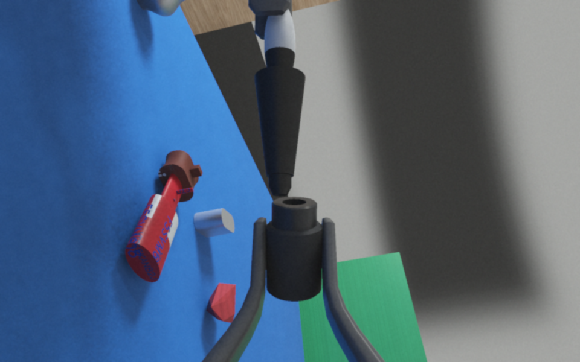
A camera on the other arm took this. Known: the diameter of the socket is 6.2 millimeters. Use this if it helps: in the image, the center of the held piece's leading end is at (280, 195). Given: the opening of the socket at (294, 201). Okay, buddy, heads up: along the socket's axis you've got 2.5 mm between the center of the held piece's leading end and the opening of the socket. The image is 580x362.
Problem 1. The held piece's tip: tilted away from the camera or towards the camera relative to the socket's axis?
Towards

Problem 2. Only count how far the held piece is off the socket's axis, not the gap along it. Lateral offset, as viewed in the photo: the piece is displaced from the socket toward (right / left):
Left

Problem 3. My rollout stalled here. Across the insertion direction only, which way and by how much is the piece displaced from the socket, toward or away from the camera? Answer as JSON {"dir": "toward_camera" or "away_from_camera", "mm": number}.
{"dir": "toward_camera", "mm": 3}

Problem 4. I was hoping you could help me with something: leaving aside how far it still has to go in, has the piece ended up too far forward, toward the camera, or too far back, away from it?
forward

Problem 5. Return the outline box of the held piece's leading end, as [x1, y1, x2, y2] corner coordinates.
[272, 193, 287, 196]

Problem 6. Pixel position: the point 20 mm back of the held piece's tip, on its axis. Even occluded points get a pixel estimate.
(280, 118)

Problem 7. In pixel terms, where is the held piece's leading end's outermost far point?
(280, 196)

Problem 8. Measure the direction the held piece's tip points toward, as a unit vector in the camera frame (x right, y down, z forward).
[0.01, 0.98, -0.22]

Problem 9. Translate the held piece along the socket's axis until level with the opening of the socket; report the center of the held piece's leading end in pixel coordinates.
(280, 205)

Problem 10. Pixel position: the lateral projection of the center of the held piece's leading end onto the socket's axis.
(294, 192)

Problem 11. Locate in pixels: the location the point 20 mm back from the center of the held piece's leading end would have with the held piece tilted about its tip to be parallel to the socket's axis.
(279, 112)

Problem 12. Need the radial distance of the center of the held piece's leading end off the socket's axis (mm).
5
